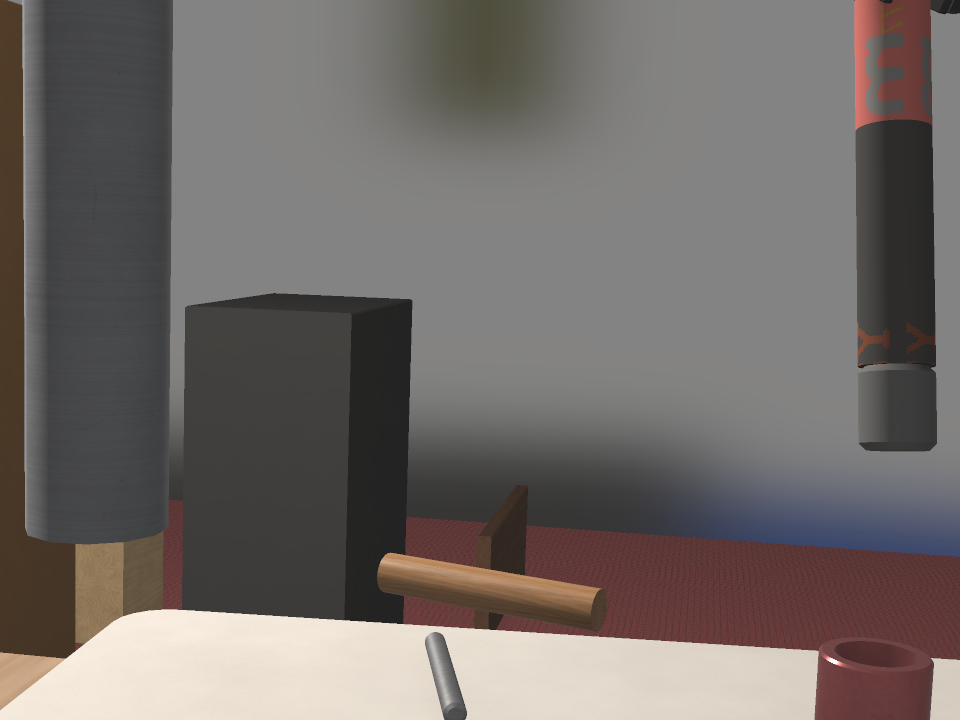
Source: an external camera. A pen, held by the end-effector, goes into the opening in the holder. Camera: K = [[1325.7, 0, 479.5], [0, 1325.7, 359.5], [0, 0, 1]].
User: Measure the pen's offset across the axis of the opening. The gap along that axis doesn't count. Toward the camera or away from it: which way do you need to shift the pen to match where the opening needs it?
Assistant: Away

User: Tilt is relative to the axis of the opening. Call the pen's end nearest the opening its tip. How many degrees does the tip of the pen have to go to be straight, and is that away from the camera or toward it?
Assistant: 11°, away from the camera

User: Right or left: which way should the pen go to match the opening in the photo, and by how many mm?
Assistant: Left, 1 mm

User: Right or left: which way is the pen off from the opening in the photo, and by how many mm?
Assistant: Right, 1 mm

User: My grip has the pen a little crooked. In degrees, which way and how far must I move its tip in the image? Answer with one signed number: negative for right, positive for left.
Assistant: 4°

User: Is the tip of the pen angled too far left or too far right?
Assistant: Too far right
